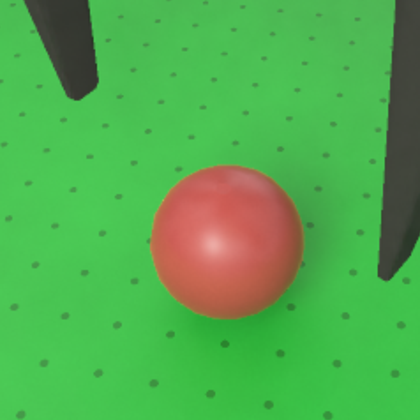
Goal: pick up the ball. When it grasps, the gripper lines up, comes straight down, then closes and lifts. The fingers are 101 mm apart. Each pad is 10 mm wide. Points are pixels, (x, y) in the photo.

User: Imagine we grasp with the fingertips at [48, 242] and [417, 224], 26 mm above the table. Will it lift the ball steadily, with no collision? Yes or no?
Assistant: Yes
